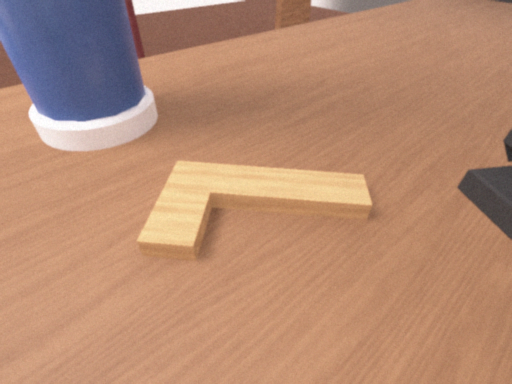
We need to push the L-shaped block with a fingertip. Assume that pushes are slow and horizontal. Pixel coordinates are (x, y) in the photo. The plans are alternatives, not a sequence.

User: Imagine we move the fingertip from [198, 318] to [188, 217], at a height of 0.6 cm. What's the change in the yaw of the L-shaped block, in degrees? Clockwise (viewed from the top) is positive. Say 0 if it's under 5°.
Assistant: 18

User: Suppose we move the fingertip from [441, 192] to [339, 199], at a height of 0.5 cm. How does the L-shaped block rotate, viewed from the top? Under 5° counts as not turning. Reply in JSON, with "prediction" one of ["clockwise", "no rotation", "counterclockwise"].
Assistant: {"prediction": "no rotation"}

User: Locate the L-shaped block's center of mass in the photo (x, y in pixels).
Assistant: [247, 196]

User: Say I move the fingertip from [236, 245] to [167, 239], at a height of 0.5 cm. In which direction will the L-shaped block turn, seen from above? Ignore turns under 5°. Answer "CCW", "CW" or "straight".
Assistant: CW

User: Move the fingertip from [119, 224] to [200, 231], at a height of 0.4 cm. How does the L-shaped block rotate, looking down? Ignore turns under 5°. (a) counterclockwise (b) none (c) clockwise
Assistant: a

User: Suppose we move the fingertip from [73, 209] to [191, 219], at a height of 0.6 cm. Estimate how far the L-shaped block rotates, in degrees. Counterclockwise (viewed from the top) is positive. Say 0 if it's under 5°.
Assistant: 11
